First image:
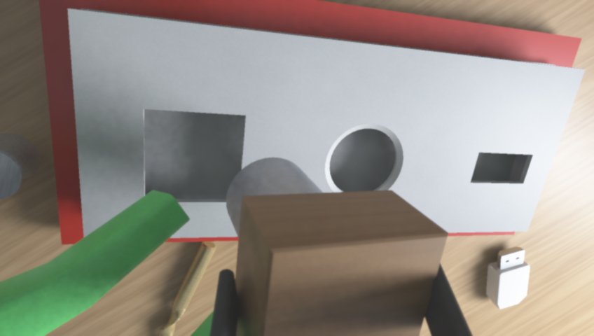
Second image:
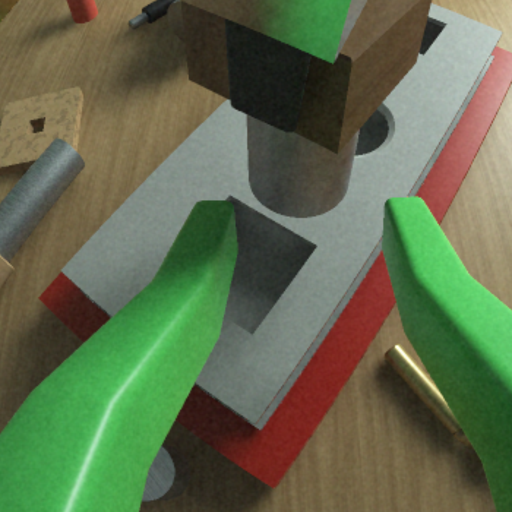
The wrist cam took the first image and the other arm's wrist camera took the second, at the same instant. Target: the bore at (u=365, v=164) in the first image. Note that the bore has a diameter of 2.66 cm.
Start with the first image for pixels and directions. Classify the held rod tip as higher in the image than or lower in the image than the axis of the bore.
Lower
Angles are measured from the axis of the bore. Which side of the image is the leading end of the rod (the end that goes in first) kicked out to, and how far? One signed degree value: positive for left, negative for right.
6°
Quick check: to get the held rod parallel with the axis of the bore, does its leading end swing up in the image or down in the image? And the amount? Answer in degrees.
Down, 1°
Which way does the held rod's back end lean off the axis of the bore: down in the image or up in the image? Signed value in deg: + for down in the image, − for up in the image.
+1
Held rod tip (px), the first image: (268, 197)
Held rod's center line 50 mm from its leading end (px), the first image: (340, 305)
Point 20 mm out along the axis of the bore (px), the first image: (389, 186)
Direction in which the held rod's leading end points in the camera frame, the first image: [-0.34, -0.37, 0.87]
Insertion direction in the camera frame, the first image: [-0.24, -0.36, 0.90]
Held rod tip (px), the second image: (298, 177)
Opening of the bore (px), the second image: (350, 122)
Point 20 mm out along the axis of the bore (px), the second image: (354, 78)
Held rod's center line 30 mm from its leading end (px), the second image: (306, 87)
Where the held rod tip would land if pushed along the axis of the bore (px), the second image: (299, 212)
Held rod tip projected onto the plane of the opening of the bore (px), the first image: (259, 175)
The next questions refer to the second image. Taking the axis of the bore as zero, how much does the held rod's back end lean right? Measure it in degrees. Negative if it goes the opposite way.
+3
